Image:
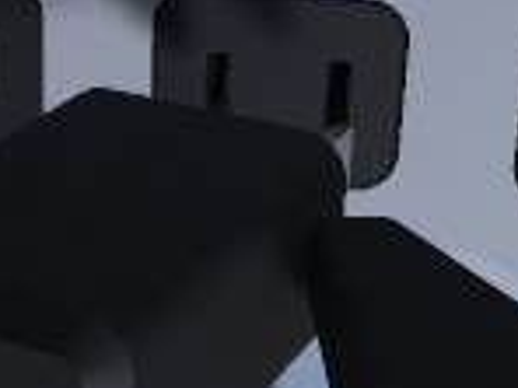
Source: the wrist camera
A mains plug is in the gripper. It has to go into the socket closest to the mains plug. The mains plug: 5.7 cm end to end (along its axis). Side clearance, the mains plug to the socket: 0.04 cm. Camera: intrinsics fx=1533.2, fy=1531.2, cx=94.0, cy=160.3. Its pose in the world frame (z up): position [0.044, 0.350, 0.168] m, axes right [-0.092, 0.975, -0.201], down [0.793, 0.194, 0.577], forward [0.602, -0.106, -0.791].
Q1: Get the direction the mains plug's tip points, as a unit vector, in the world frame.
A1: [0.17, 0.34, -0.92]
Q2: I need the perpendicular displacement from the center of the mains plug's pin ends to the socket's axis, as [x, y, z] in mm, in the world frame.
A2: [-0.5, -2.1, -0.2]
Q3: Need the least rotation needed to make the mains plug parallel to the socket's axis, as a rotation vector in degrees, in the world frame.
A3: [-18, -3, -4]
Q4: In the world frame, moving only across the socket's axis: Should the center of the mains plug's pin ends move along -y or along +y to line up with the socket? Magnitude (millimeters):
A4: 2.1 mm -y
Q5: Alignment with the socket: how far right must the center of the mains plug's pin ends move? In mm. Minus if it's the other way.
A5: -2.1
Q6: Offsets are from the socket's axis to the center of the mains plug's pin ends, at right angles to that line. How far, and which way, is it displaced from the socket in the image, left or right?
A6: 2.1 mm right
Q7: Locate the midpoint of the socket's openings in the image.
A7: (275, 89)
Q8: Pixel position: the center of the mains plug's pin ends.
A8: (283, 141)
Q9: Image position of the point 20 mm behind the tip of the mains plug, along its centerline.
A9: (189, 216)
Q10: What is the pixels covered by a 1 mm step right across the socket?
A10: 9.6
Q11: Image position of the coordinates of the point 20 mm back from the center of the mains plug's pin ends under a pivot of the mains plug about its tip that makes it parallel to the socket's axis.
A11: (261, 227)
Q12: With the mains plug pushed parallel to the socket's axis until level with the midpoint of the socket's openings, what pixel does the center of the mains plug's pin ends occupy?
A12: (294, 98)
